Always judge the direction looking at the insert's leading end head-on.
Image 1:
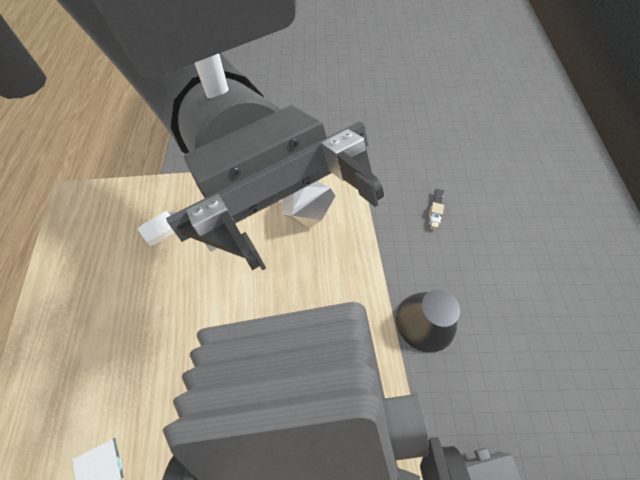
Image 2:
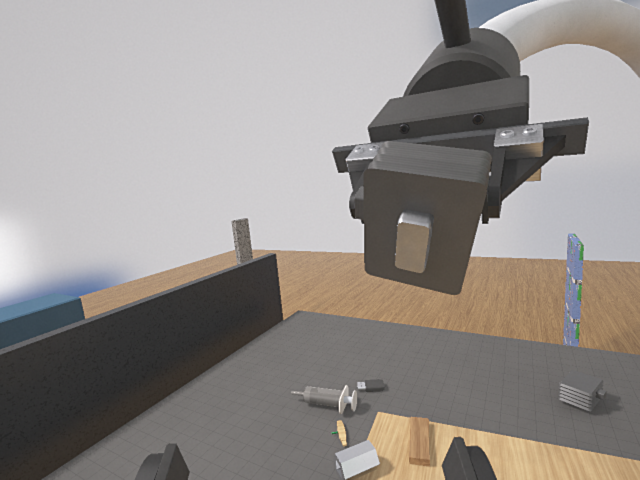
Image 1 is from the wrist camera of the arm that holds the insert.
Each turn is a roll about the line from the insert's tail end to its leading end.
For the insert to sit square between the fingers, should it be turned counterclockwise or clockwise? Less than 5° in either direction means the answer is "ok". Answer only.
Counterclockwise
